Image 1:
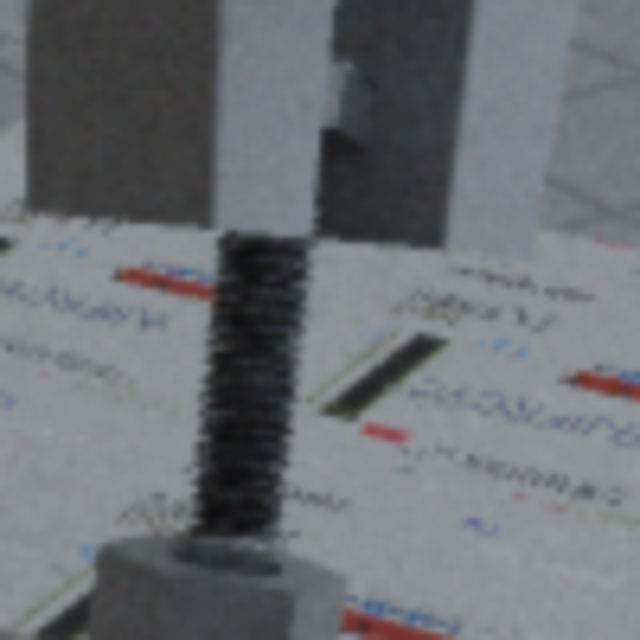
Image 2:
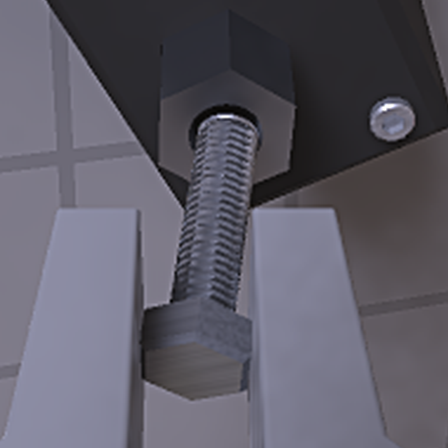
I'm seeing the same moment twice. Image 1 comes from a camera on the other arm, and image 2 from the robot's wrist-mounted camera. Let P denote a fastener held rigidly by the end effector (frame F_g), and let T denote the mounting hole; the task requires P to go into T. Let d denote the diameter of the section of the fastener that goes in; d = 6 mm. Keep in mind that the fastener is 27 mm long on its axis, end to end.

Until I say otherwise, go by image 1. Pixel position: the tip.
(232, 549)
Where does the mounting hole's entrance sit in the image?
(224, 560)
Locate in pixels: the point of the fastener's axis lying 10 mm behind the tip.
(251, 374)
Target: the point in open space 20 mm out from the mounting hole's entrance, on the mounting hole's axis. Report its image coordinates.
(280, 205)
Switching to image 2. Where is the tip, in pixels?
(228, 133)
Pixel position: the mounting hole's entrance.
(225, 136)
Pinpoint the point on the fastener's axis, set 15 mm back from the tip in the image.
(210, 257)
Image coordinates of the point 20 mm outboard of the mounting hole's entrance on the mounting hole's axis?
(229, 268)
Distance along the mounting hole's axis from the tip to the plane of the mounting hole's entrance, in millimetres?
0.9 mm
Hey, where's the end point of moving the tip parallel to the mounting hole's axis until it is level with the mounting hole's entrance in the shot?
(228, 128)
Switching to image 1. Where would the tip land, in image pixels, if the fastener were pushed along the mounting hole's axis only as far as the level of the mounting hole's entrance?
(229, 564)
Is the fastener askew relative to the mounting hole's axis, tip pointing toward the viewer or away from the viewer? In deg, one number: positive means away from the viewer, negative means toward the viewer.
-15
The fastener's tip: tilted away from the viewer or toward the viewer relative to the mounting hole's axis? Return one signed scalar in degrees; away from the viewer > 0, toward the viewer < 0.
-15
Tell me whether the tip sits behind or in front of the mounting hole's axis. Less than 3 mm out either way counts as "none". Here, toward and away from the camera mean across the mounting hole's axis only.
none
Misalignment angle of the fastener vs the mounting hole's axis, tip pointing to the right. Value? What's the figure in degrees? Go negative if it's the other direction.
3
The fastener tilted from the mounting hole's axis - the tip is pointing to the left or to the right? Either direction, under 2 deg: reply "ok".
Right
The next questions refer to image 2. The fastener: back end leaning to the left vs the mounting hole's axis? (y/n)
Yes
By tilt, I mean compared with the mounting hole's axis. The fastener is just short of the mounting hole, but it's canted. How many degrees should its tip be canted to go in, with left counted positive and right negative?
+8°
